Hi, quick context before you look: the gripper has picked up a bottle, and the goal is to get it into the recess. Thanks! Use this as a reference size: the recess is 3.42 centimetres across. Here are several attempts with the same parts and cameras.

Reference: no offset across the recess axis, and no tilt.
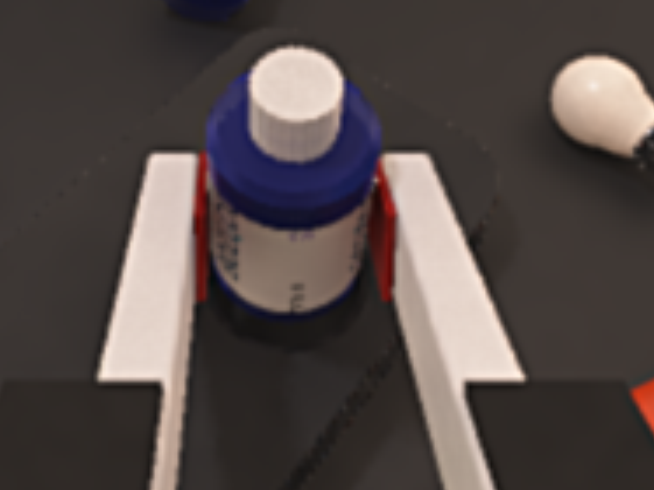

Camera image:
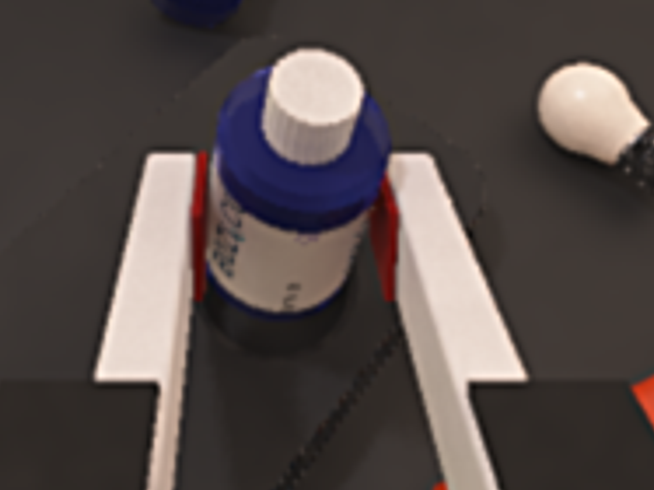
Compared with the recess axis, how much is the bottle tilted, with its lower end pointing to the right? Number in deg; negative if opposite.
-6

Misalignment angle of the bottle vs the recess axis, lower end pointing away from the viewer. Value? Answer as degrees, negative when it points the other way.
-1
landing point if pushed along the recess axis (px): [273, 277]

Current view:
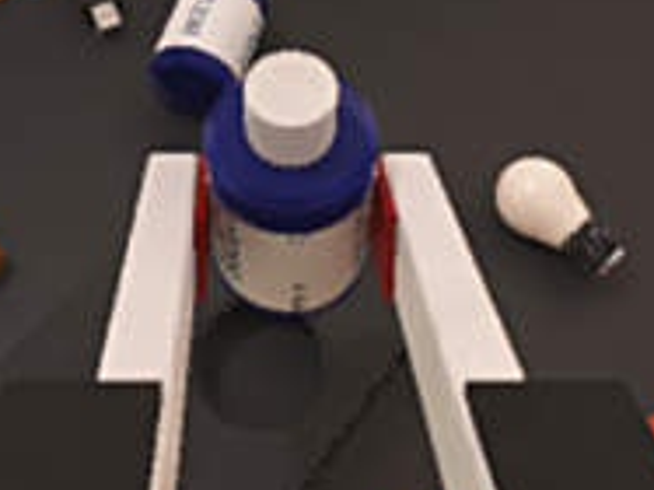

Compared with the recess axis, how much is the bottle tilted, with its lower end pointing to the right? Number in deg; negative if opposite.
1

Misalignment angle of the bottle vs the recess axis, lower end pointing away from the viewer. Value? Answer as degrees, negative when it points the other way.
1
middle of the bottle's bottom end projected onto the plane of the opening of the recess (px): [284, 360]

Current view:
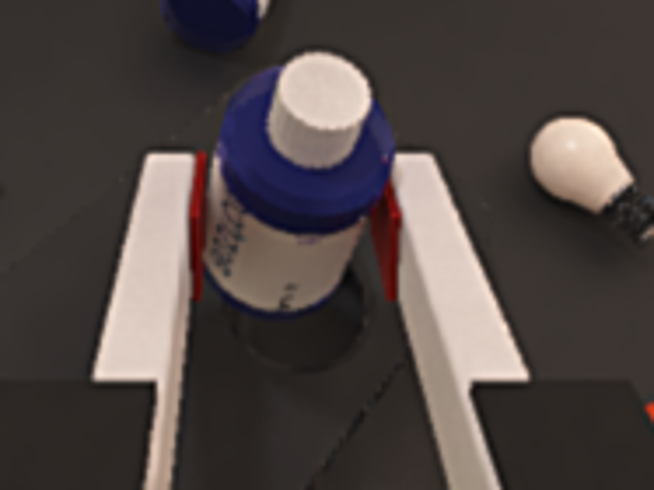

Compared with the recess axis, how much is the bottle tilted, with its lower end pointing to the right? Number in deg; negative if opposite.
-1

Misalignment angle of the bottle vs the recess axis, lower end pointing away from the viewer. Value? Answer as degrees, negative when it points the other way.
3
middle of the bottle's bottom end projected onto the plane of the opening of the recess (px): [255, 298]
